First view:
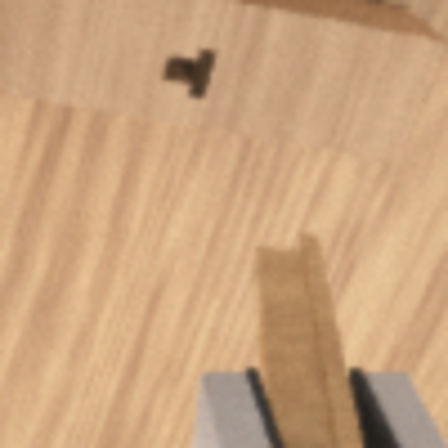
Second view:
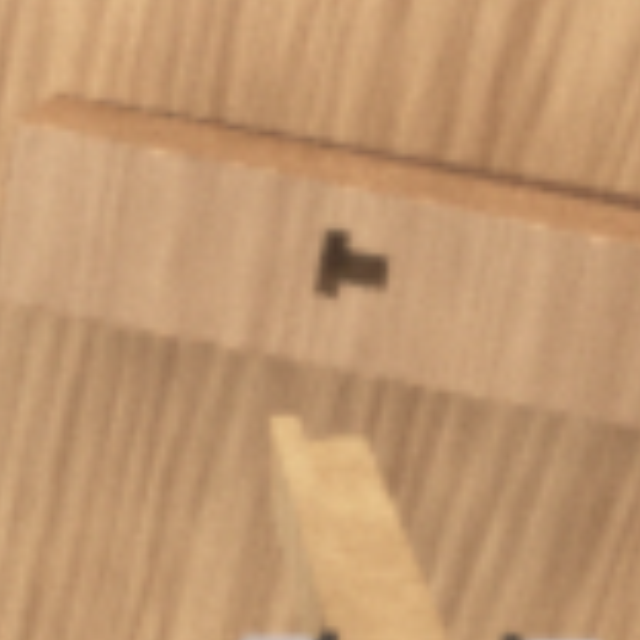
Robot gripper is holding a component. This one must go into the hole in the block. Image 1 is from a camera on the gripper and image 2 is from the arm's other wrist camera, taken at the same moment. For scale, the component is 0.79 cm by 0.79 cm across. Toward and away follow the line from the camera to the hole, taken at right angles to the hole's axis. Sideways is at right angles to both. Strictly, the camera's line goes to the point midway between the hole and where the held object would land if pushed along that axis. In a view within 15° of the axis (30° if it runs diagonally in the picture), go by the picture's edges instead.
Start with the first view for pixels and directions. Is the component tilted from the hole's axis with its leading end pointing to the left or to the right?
Right

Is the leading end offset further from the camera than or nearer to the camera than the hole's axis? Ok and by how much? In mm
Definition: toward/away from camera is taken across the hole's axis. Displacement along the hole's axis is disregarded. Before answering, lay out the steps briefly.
The first view: leading end at (284, 259), hole at (188, 71)
The second view: leading end at (317, 459), hole at (352, 268)
Let g be the gap along the axis, d the offset away from the first view's camera, and s the offset to the right in the first view
s ≈ -1.2 mm
In the first view it looks 28.1 mm out along the axis: 0.33 g + 0.94 d + 0.01 s = 28.1
In the second view it looks 16.2 mm out along the axis: 0.24 g - 0.74 d + 0.62 s = 16.2
Solving: g = 78.2 mm, d = 2.5 mm
Final answer: Further, 2.5 mm

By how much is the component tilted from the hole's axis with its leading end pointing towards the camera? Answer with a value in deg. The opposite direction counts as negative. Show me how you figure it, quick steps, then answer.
If it were straight, the component would be seen about 29° from end-on
It's seen about 23° from end-on
Its tail end leans 29 - 23 = 6° nearer to the camera, so its leading end points further from the camera
Final answer: -6

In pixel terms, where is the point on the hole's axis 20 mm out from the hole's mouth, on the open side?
(207, 104)

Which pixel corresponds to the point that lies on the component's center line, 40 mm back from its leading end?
(304, 407)

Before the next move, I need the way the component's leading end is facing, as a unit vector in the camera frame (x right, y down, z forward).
[0.15, -0.53, 0.84]

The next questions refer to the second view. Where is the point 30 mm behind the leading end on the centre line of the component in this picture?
(373, 630)

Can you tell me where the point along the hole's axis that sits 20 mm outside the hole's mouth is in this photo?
(347, 309)

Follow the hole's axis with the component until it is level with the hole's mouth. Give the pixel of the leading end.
(349, 246)

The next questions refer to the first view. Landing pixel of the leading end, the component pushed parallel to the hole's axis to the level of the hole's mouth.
(189, 86)
